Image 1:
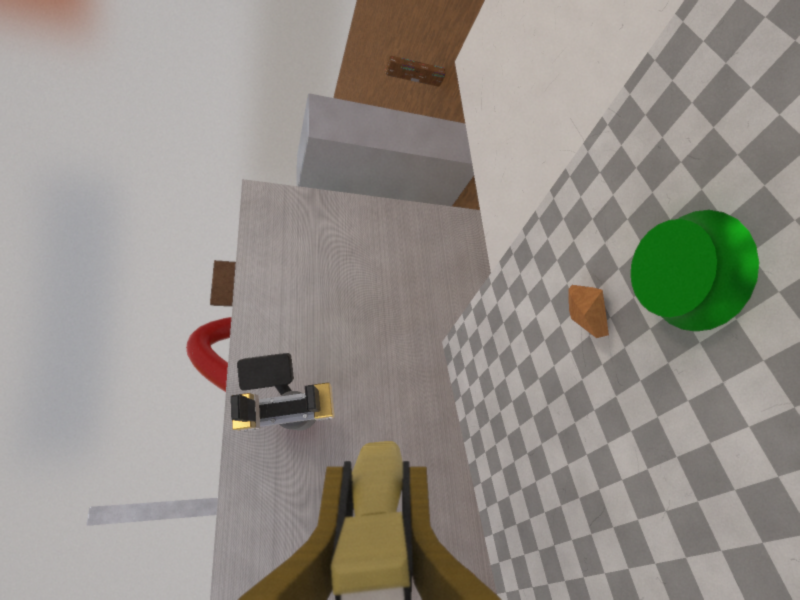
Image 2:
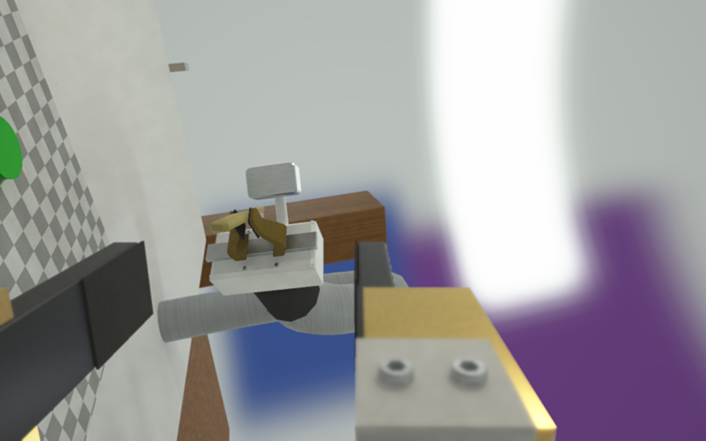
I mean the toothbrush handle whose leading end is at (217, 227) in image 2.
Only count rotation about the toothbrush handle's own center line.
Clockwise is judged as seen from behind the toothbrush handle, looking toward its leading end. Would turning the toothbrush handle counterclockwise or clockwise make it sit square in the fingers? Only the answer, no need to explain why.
clockwise
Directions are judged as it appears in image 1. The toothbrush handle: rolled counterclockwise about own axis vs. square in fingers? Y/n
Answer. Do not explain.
yes
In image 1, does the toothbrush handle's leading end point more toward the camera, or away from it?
away
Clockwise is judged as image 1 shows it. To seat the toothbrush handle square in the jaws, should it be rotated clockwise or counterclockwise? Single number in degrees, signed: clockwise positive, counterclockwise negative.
5
